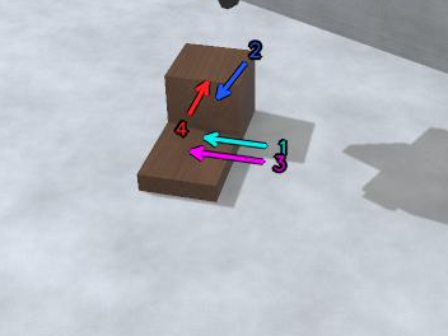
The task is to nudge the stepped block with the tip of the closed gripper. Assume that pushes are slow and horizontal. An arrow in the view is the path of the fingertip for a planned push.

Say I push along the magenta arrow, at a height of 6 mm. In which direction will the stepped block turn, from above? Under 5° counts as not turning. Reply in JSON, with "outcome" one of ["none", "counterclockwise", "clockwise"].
{"outcome": "clockwise"}
